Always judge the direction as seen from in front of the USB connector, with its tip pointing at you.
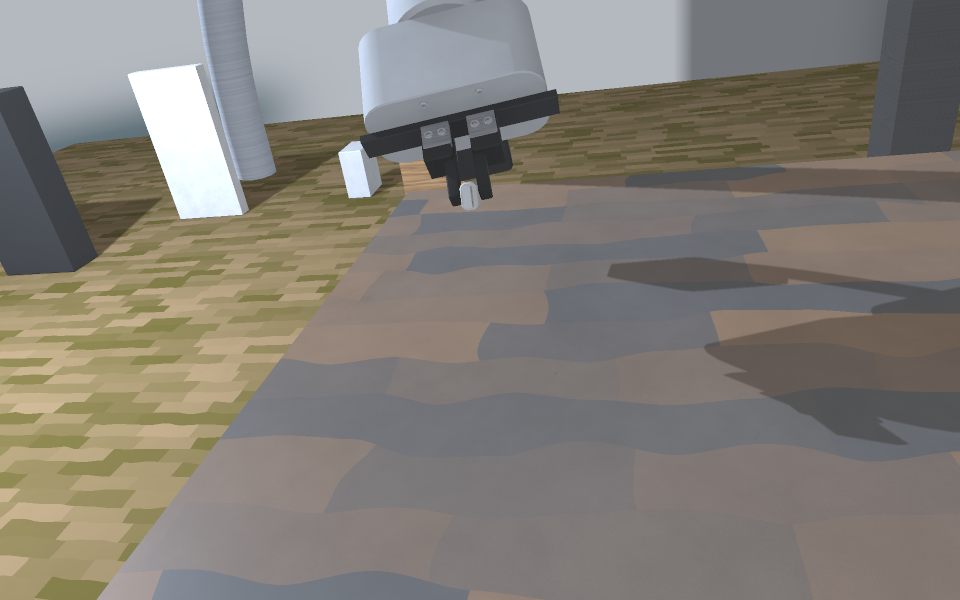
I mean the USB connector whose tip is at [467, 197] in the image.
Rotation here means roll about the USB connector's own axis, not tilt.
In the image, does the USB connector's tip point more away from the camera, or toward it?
Toward
